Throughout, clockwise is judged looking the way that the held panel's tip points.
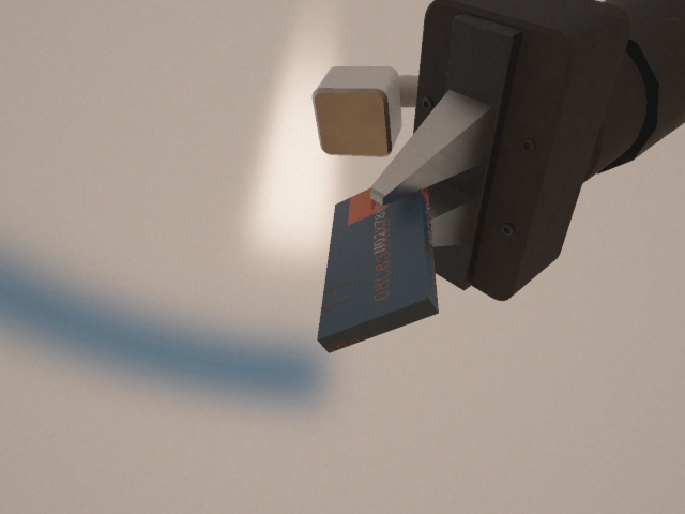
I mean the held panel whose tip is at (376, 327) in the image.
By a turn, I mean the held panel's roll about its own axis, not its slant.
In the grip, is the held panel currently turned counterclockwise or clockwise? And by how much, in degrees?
clockwise, 32 deg
